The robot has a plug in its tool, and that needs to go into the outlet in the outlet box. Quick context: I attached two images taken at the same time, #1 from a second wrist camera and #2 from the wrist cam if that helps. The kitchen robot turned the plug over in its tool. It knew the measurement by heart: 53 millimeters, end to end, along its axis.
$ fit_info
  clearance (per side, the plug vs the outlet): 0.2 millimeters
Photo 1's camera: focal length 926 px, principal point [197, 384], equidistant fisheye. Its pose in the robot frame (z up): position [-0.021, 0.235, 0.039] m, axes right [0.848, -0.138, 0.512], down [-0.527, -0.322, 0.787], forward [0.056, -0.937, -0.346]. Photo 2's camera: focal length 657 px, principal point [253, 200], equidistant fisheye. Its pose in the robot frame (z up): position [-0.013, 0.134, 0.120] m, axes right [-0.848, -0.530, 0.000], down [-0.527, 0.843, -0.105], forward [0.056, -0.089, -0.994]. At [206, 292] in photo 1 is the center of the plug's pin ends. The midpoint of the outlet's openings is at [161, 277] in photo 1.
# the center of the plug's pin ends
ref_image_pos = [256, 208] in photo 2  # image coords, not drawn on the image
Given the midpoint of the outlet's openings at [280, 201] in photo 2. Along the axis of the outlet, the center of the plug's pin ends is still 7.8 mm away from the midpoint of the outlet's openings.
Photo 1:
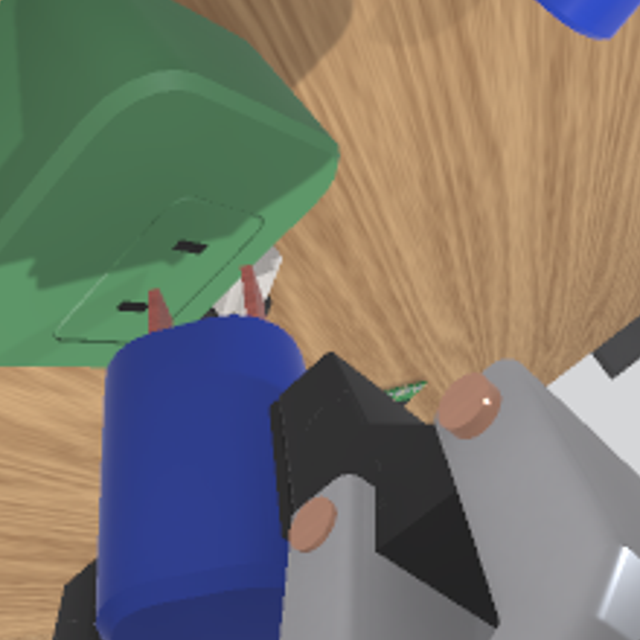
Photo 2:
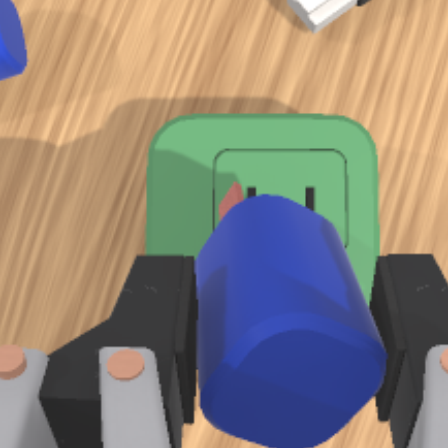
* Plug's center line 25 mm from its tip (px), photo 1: [215, 432]
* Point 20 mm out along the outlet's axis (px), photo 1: [236, 389]
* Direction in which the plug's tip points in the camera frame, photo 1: [-0.04, -0.71, 0.70]
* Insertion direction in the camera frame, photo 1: [-0.51, -0.79, 0.35]
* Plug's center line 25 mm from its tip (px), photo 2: [271, 278]
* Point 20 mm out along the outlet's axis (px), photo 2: [285, 190]
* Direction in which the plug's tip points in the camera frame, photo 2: [-0.10, -0.47, 0.88]
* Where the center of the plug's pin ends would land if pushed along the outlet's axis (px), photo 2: [256, 211]
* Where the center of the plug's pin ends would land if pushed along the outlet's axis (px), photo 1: [176, 250]

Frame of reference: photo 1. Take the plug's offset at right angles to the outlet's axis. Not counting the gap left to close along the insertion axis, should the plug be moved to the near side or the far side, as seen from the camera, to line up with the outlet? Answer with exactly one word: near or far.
far

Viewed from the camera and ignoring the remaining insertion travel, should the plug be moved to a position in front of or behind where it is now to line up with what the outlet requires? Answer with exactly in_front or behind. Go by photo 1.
behind

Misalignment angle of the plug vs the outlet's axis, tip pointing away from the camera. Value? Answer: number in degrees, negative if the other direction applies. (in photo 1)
29

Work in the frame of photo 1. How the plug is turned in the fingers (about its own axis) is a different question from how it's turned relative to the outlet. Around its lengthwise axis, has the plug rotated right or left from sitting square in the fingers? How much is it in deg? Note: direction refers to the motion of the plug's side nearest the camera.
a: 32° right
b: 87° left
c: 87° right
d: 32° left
a

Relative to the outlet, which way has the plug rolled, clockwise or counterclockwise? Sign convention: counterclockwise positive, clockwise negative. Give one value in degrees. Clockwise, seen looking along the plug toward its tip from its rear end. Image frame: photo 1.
-30

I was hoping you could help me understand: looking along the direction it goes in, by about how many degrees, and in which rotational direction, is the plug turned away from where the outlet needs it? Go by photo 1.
30° clockwise

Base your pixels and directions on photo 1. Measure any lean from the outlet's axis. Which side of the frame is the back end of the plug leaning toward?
Left

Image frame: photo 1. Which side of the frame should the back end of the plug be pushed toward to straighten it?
Right

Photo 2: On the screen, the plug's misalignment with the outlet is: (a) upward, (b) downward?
(b) downward

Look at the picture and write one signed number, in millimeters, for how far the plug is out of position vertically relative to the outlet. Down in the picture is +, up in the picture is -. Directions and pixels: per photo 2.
+2.1 mm
